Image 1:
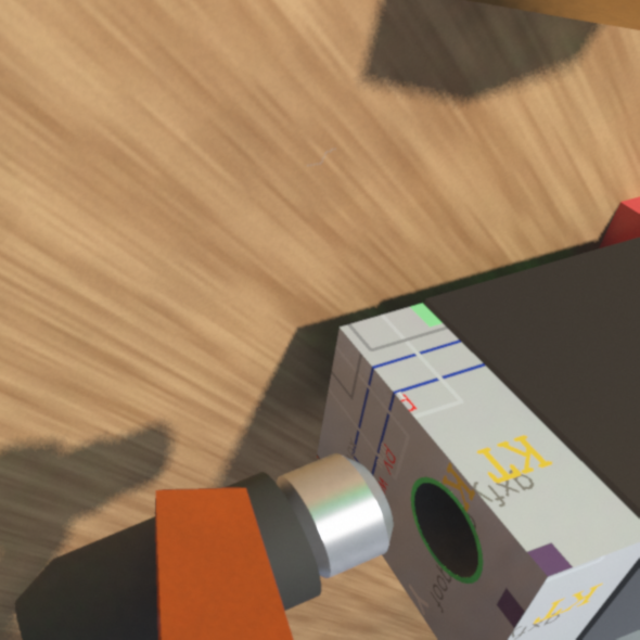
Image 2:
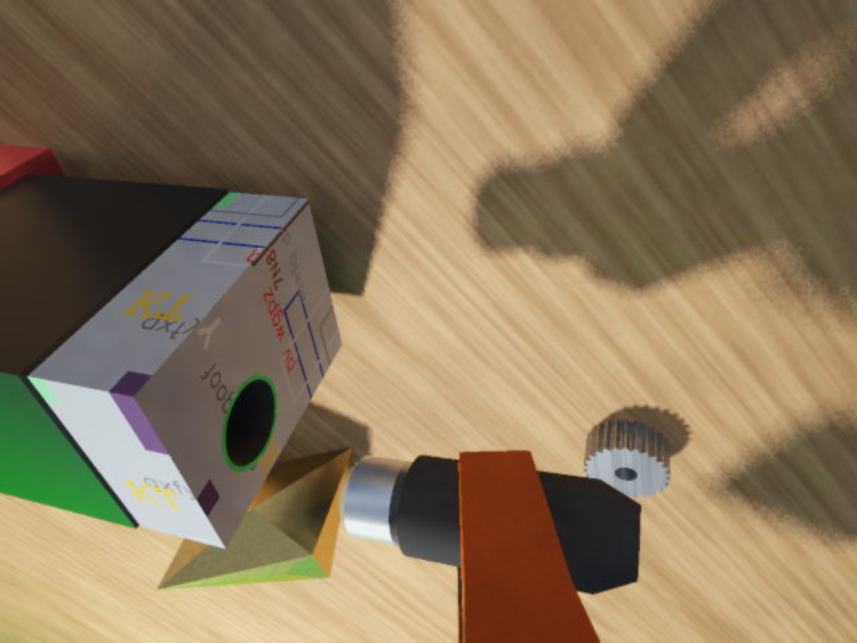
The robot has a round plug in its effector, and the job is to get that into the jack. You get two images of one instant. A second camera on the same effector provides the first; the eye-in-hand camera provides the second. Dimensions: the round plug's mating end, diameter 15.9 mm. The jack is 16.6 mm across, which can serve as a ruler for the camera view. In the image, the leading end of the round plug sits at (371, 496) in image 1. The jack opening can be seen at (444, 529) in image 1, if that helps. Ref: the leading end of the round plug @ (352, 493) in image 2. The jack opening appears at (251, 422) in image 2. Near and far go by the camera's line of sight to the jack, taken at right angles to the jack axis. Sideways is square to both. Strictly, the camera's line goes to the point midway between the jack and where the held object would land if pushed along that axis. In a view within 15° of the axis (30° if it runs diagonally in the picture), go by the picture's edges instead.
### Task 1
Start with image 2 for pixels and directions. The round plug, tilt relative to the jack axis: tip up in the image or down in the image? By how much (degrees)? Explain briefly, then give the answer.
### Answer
Tip at (352, 493)
50 mm back along its center line: (609, 537)
If it were straight, that would be at (607, 549)
The difference has a component of 13.5 px up in the image
At about 5.96 px/mm, that's 13.5 / 5.96 = 2.3 mm
Its tail end leans asin(2.3 / 50) = 3° that way, so its tip points down in the image
Answer: Down, 3°
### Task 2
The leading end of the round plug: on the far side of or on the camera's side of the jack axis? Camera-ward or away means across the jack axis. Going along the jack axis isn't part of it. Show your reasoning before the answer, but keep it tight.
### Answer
Image 2: tip at (352, 493), jack at (251, 422)
Image 1: tip at (371, 496), jack at (444, 529)
Let g be the gap along the axis, d the offset away from image 2's camera, and s the offset downward in image 2
s ≈ 9.3 mm
In image 2 it looks 22.8 mm out along the axis: 0.87 g + 0.5 d - 0.02 s = 22.8
In image 1 it looks -7.7 mm across the axis (down is positive): -0.82 d + 0.57 s = -7.7
Solving: g = 17.3 mm, d = 15.9 mm
Answer: Far side
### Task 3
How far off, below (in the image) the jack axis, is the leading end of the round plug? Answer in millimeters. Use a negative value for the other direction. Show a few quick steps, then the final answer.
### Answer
Tip at (352, 493), jack at (251, 422)
Gap along the axis ≈ 17.4 mm
Pushed straight in, it lands at (276, 476)
Its miss has a component of 48.3 px down in the image
Scale that way ≈ 5.2 px/mm
Offset = 48.3 / 5.2 = 9.3 mm
Answer: +9.3
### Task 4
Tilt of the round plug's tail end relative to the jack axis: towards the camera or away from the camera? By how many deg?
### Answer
Towards, 6°
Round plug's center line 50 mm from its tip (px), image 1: (62, 629)
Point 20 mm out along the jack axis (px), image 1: (341, 566)
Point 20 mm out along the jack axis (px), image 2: (348, 441)
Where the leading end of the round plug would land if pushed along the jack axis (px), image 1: (469, 463)
